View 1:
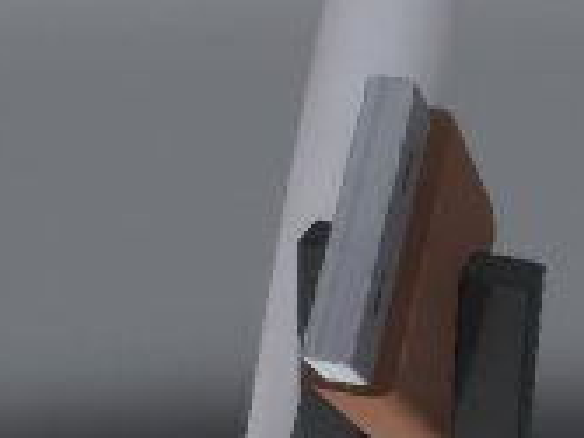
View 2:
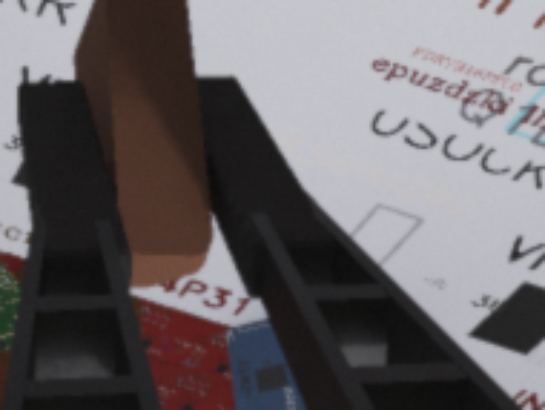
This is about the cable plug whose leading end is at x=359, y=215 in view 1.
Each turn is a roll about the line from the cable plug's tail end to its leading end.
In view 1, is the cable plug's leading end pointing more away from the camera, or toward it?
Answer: Toward
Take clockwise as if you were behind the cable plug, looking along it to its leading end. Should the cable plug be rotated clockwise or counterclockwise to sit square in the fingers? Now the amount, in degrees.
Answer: 3° counterclockwise
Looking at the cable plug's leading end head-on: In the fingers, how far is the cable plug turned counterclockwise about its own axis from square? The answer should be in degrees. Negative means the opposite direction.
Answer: 3
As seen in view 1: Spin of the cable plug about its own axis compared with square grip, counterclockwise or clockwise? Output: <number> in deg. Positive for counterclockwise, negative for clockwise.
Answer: 3
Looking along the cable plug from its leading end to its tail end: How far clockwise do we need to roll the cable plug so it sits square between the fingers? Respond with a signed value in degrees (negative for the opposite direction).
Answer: 3
